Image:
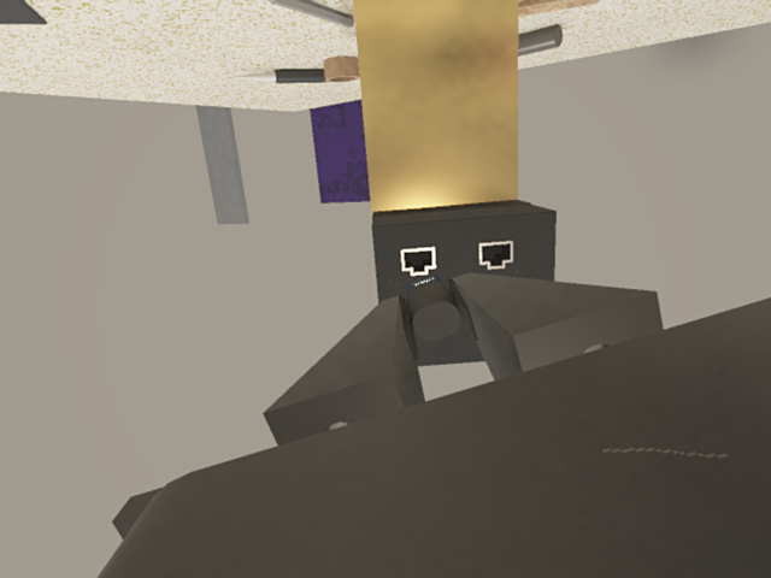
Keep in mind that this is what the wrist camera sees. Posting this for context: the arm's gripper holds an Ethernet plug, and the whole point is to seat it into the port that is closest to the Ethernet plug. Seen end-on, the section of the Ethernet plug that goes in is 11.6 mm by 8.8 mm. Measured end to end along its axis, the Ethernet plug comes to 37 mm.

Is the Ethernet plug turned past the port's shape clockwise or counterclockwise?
counterclockwise
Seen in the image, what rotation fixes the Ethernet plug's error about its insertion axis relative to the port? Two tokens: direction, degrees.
clockwise 14.0
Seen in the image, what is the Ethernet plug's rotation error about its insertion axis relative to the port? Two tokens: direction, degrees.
anticlockwise 14.0
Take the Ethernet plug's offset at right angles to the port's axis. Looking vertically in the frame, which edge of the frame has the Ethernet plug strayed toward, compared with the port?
The bottom edge
